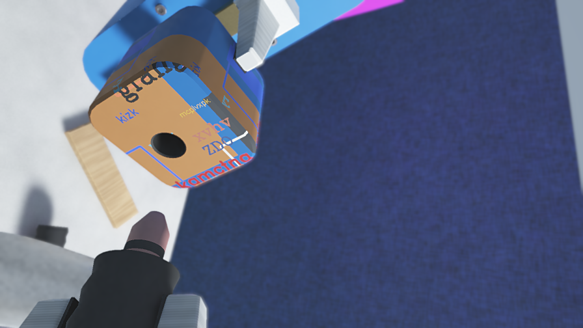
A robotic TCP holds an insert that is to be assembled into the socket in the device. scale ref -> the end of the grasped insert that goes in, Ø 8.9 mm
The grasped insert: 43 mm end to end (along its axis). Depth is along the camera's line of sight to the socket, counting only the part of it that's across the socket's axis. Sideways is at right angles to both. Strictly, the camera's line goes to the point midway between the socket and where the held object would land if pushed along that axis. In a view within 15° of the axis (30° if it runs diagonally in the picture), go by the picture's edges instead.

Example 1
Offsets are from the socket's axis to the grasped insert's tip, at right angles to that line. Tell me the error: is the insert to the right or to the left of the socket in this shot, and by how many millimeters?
To the right, 3.1 millimeters
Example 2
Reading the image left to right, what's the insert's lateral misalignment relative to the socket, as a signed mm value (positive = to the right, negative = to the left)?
+3.1 mm
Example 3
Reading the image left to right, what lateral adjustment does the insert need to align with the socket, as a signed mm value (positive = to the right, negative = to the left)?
-3.1 mm
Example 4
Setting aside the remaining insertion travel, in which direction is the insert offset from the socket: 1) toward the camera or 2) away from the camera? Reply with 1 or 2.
1
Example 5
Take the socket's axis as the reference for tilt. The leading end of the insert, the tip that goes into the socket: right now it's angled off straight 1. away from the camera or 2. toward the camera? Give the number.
2
